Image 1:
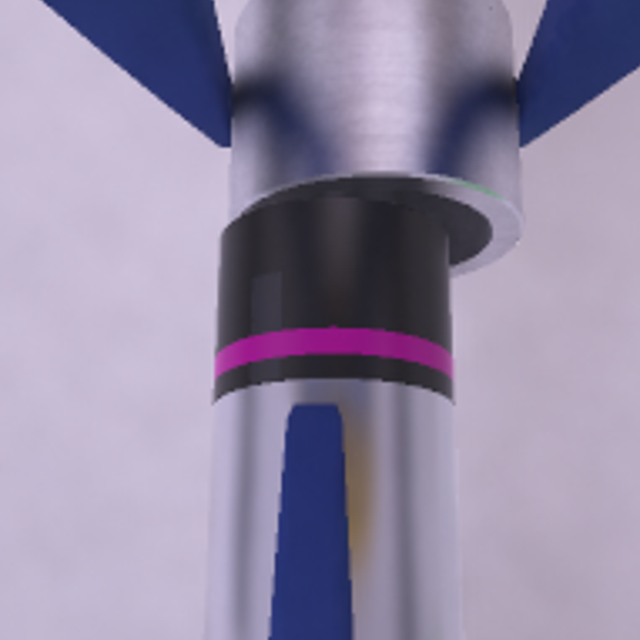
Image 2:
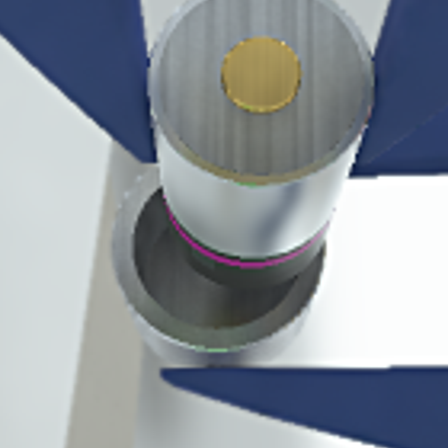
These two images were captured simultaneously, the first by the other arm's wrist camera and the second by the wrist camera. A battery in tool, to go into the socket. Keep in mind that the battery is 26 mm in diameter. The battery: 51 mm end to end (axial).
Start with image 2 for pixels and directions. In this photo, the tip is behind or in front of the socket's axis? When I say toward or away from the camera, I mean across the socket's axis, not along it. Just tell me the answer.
behind

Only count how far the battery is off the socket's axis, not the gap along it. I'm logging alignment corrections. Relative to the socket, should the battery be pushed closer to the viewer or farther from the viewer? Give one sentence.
It should be pushed closer to the viewer.
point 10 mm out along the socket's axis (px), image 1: [376, 318]
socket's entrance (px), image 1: [375, 238]
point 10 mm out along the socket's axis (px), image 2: [217, 226]

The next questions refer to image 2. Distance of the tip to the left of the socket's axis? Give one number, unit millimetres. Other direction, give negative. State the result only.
-4.8

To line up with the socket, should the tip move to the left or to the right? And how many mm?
left, 4.8 mm
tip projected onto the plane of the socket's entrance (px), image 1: [334, 222]
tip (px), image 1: [334, 242]
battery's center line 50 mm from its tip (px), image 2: [260, 77]
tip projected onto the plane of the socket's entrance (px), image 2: [247, 216]
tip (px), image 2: [248, 211]
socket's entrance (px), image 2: [217, 244]

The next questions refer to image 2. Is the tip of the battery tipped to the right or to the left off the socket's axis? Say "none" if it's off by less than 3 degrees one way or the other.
none

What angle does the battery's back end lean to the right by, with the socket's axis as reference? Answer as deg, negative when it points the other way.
1
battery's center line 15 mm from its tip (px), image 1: [334, 369]
